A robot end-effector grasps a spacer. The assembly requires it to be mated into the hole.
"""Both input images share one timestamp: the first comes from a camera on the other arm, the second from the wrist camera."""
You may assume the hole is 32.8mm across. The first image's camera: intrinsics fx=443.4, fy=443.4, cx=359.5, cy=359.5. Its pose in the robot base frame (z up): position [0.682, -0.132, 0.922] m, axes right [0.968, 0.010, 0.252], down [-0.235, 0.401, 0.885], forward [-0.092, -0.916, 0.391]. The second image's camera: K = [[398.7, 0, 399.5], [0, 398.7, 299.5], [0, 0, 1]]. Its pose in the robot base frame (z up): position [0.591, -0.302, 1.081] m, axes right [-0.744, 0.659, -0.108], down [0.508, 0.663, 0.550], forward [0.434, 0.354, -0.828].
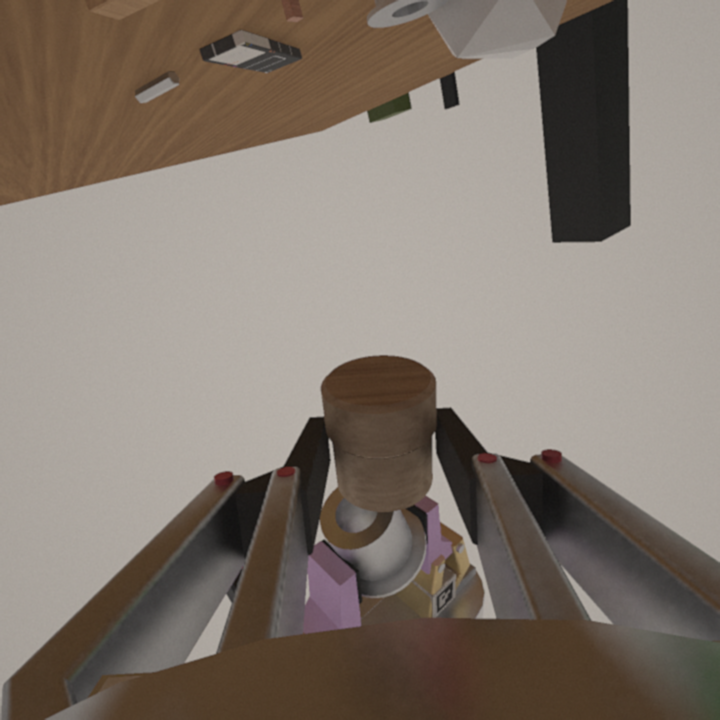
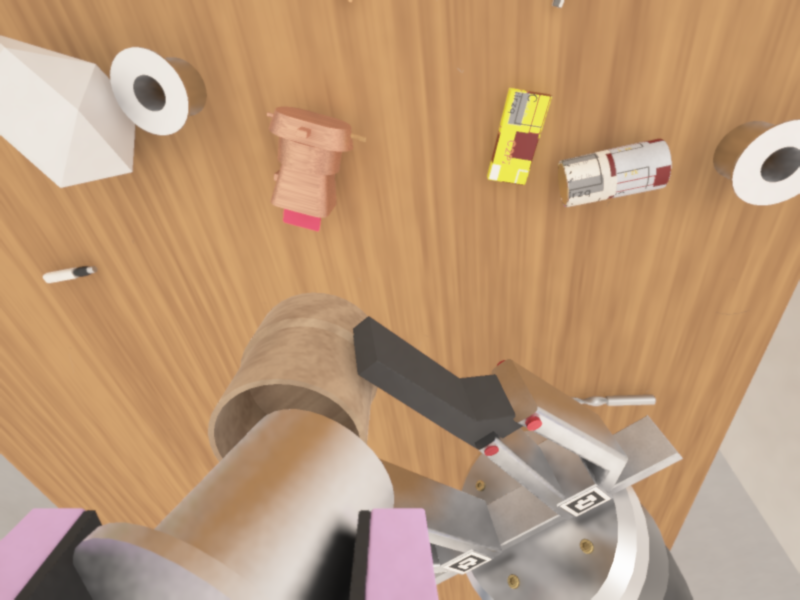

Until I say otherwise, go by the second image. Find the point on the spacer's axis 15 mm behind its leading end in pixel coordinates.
(269, 549)

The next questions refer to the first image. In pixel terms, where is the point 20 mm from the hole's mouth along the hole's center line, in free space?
(387, 516)

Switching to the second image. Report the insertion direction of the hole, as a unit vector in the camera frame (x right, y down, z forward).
[0.00, -0.43, 0.90]

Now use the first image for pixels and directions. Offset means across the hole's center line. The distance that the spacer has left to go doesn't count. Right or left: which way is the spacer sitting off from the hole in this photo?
left

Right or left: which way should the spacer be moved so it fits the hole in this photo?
right

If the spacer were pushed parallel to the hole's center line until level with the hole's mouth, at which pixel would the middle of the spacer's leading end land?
(353, 482)

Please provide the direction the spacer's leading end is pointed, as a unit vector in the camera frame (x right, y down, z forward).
[-0.32, -0.72, -0.61]

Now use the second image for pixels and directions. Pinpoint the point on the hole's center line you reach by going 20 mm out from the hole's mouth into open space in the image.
(259, 526)

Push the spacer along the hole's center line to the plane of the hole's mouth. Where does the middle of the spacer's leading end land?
(330, 422)

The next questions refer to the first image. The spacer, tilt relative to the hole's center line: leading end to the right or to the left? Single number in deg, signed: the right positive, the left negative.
-15

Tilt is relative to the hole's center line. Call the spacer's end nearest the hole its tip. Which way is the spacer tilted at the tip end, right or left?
Left

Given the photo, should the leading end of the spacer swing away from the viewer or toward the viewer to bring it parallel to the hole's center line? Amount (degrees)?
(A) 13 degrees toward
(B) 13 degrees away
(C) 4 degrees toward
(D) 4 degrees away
B

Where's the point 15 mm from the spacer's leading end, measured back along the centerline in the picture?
(368, 530)

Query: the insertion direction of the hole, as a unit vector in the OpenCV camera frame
[-0.08, -0.90, -0.43]

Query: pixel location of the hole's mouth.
(384, 476)

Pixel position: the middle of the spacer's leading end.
(356, 511)

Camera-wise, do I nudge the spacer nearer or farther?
farther

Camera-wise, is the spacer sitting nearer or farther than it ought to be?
nearer

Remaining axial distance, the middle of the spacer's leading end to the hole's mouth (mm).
14 mm

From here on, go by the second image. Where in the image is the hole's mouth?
(288, 443)

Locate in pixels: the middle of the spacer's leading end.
(319, 475)

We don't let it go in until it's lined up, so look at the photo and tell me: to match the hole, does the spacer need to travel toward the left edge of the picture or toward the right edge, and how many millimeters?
Toward the left edge, 8 mm

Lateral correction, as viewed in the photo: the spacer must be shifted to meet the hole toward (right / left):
Left
